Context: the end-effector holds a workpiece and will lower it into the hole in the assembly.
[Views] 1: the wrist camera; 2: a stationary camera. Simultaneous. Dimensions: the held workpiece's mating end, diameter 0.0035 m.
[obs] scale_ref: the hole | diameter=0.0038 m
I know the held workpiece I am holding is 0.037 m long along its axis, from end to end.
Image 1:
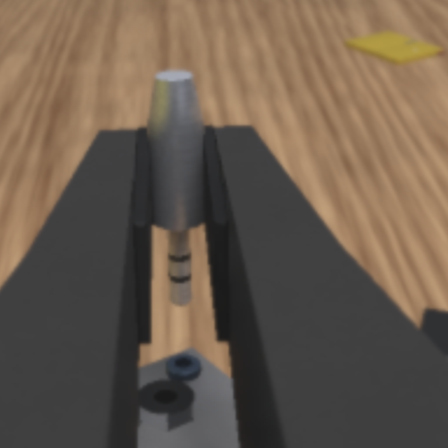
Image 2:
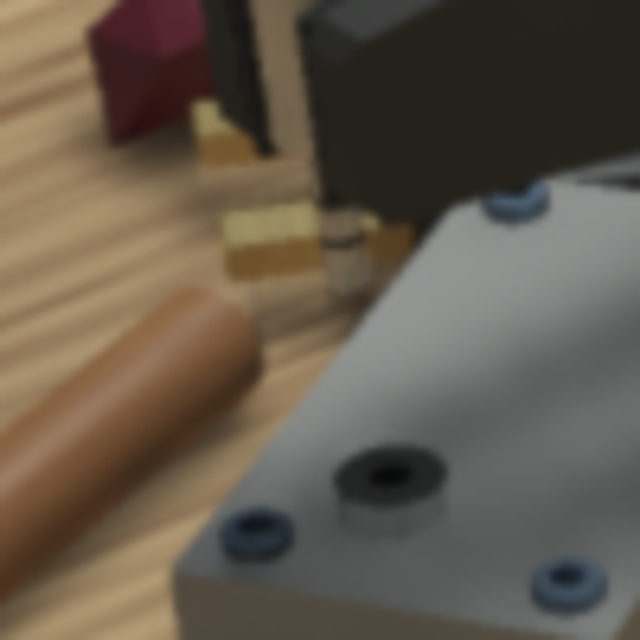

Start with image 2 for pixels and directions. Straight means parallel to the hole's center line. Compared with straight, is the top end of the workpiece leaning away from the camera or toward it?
Toward
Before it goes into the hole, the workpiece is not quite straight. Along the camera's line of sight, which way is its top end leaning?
Toward the camera
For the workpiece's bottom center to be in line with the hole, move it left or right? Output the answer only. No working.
Right
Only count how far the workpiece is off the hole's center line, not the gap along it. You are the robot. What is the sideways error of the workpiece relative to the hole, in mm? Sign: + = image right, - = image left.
-2 mm
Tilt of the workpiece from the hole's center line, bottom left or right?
Right
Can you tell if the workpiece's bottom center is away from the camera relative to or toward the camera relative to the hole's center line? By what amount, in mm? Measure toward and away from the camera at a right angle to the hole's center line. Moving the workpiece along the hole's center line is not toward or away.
2 mm away
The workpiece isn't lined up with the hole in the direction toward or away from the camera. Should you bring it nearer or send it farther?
Nearer
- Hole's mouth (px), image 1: (165, 396)
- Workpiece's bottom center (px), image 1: (180, 302)
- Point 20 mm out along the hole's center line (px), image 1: (161, 288)
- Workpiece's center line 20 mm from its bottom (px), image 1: (177, 182)
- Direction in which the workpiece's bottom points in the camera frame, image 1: [0.03, 0.95, 0.31]
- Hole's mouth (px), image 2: (390, 476)
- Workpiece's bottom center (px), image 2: (348, 282)
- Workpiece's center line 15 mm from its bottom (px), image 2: (324, 122)
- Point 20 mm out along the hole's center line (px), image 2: (369, 265)
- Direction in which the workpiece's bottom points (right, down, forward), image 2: [0.11, 0.82, 0.56]
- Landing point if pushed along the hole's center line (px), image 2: (367, 463)
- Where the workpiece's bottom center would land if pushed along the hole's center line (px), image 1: (183, 395)
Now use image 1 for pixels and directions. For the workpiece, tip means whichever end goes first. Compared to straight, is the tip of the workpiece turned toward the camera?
Yes
